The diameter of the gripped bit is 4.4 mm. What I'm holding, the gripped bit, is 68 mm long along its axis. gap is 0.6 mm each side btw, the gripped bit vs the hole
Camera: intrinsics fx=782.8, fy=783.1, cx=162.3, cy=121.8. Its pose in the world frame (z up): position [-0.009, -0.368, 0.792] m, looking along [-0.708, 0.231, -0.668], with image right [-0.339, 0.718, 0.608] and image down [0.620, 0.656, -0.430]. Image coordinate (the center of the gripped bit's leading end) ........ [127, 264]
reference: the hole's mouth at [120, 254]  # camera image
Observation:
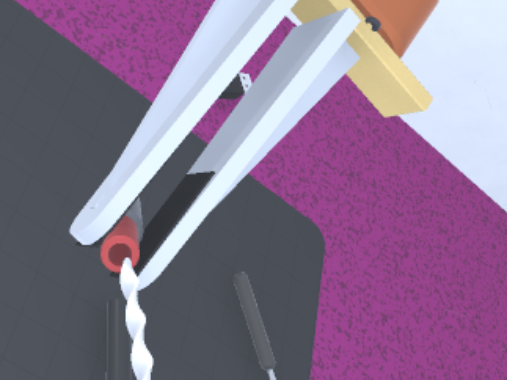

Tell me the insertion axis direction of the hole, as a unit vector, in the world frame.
[-0.77, 0.09, -0.63]
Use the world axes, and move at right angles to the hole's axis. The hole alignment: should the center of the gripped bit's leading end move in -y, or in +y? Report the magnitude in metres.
0.0026 m -y
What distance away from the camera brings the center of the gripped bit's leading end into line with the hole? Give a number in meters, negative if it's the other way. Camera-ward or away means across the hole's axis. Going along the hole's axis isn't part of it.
-0.0020
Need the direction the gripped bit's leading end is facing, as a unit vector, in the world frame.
[-0.87, -0.28, -0.40]
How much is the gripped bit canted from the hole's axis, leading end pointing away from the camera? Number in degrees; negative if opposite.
-25
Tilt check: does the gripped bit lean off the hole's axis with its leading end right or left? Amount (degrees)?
5° left
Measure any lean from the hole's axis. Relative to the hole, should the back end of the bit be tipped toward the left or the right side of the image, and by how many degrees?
Toward the left side, 5 degrees
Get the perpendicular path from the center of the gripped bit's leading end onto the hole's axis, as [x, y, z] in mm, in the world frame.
[-0.4, -2.6, 0.1]
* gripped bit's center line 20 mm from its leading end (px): [137, 331]
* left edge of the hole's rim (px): [108, 255]
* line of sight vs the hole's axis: 18°
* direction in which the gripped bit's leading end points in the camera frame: [-0.15, -0.56, 0.82]
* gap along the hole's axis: 0.0011 m
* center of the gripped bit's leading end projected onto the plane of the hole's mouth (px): [127, 262]
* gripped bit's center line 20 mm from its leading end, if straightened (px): [128, 296]
